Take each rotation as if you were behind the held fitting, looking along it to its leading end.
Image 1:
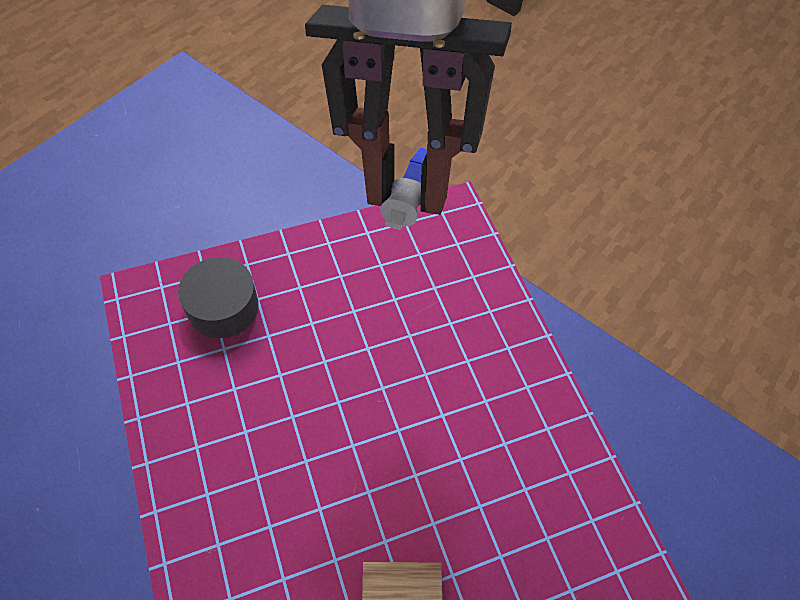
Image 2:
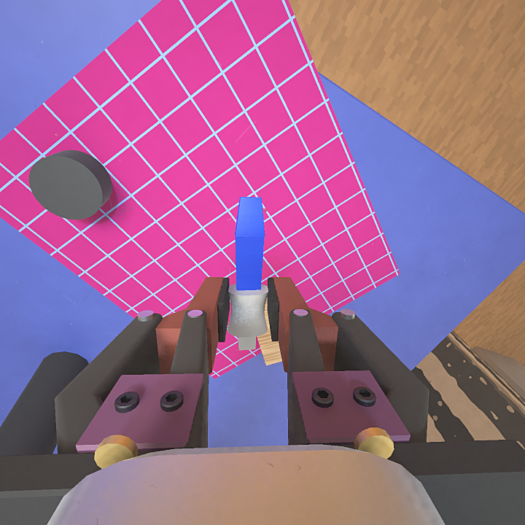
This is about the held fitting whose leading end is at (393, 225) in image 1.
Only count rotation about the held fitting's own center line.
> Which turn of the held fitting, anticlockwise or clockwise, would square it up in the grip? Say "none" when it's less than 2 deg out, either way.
Clockwise
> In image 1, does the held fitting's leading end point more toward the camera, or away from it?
Toward
